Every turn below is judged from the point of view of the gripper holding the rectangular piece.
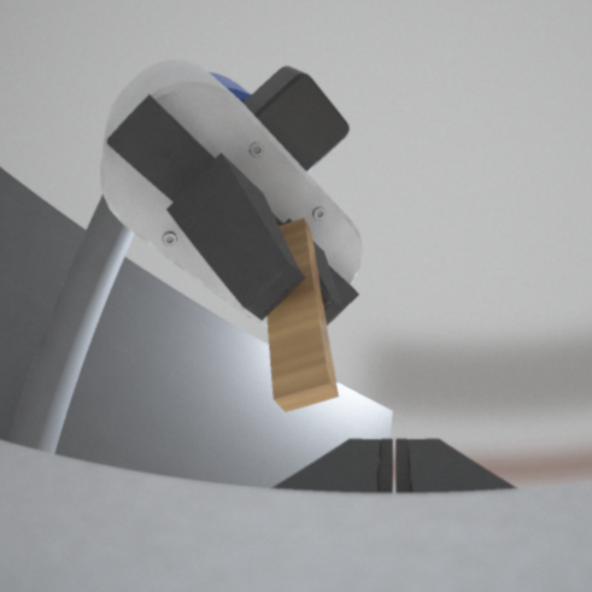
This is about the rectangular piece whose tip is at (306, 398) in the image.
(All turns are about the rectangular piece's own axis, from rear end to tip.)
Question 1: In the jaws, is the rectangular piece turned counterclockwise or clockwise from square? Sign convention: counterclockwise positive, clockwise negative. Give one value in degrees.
17

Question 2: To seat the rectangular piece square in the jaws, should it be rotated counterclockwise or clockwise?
Clockwise
